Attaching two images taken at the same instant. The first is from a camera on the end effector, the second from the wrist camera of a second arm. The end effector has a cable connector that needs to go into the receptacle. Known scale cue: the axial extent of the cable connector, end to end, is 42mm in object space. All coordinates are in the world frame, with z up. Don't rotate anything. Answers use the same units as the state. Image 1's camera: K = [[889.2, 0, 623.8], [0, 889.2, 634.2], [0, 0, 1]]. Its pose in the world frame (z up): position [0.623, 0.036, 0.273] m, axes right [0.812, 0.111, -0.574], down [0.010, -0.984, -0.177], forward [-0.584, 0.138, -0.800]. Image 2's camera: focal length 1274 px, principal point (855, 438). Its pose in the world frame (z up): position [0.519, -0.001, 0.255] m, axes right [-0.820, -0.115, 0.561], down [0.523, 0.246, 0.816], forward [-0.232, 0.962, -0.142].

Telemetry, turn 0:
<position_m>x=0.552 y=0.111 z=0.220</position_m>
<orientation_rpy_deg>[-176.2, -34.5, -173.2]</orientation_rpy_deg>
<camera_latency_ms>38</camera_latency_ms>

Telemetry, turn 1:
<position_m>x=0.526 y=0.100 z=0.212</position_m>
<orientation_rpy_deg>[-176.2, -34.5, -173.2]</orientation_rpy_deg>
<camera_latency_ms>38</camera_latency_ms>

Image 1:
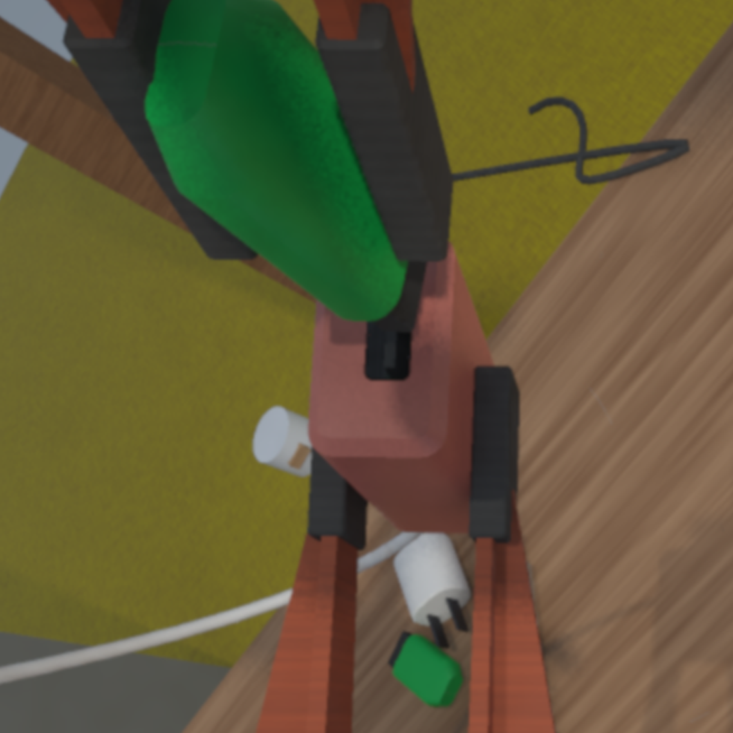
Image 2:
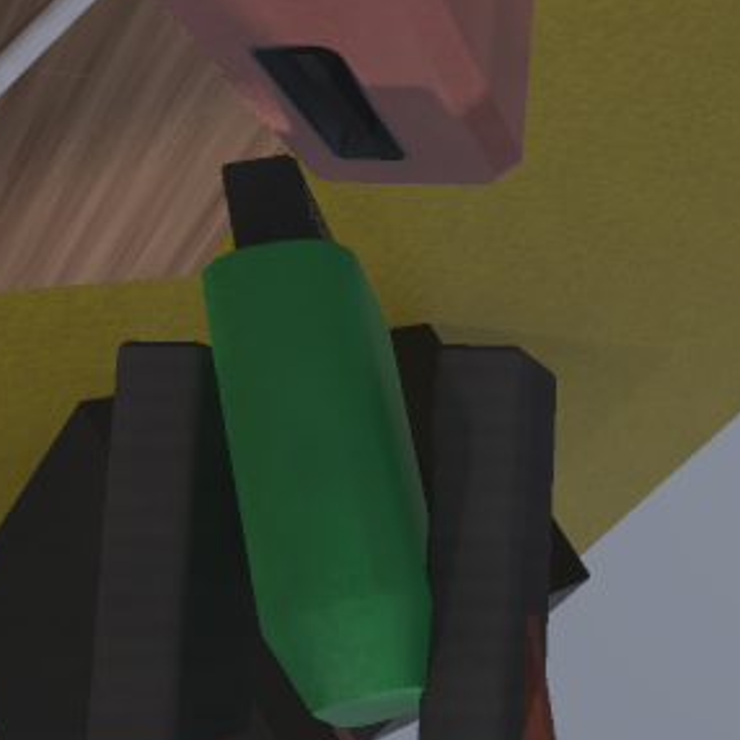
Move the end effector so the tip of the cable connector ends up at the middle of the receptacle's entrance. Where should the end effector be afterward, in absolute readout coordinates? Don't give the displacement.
x=0.518 y=0.096 z=0.208
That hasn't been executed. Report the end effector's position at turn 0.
x=0.552 y=0.111 z=0.220
